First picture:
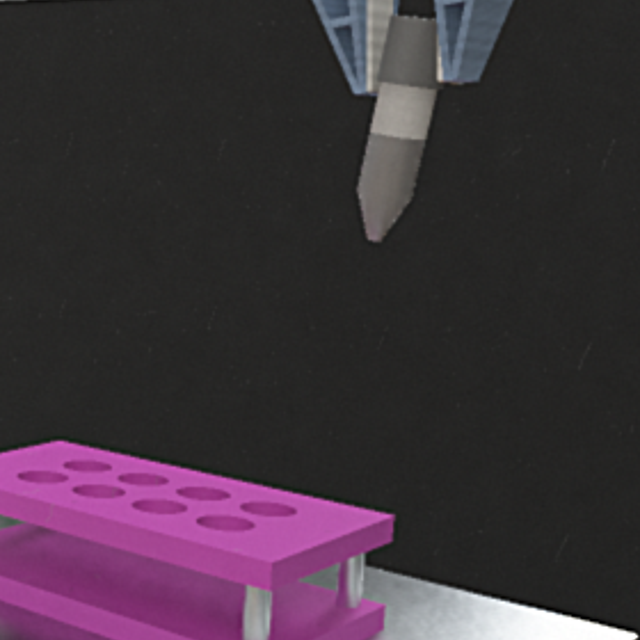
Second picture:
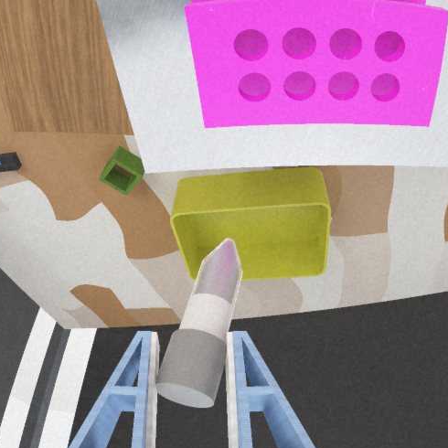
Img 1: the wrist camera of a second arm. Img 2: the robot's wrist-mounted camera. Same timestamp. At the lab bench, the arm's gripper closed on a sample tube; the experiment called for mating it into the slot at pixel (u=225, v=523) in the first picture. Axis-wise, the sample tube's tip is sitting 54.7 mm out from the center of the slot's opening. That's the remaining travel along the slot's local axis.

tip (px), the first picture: (373, 239)
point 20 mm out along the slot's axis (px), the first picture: (232, 423)
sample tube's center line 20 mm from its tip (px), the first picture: (396, 139)
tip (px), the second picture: (229, 241)
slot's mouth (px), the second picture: (251, 45)
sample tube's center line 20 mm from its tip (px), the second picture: (211, 303)
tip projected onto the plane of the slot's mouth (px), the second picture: (234, 132)
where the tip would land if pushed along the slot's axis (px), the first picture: (351, 502)
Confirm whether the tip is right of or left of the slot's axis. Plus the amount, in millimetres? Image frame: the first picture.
24.1 mm right
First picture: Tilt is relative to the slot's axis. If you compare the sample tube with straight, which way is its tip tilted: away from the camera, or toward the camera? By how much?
Away from the camera, 6.3 degrees
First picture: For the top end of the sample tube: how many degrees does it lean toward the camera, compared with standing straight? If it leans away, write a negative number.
+6.3°
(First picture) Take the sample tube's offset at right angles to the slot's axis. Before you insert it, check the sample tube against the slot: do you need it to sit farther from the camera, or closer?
Closer
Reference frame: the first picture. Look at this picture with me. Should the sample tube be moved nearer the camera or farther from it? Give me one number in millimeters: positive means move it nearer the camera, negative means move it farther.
+25.2 mm
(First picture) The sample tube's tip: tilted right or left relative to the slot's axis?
left
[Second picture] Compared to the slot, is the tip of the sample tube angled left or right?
Right.
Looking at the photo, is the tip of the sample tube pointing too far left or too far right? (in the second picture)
It's pointing too far right.
